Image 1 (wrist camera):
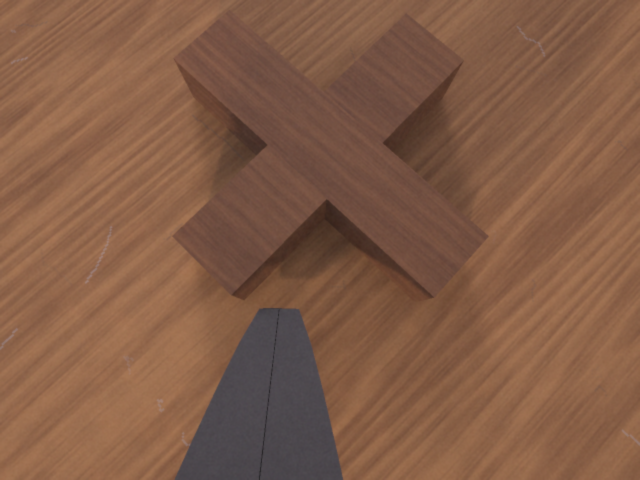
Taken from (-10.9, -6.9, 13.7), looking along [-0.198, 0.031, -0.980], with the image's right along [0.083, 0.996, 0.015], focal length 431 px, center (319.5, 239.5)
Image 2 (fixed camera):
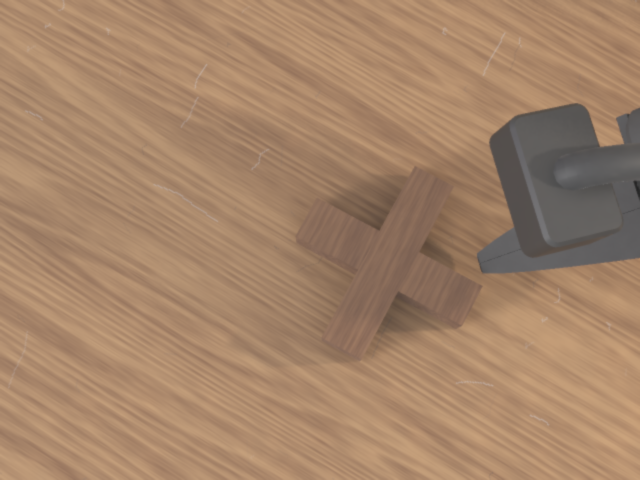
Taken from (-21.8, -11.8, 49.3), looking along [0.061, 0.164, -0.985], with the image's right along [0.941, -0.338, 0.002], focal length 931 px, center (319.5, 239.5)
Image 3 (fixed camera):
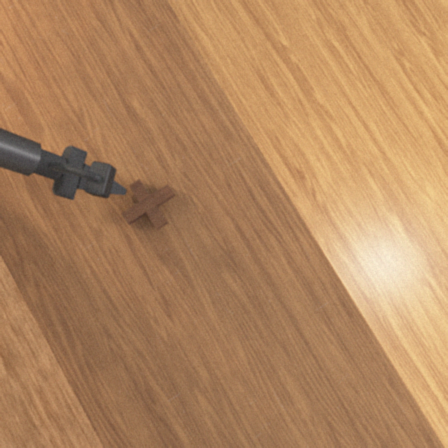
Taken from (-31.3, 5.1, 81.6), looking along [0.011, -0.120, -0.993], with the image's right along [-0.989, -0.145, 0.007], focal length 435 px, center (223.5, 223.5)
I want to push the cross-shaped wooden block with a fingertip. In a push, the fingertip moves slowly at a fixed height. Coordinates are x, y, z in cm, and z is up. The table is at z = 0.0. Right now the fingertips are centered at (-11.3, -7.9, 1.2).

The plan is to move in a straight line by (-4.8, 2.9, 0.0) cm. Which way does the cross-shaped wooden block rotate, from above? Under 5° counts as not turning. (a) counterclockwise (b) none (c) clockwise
a
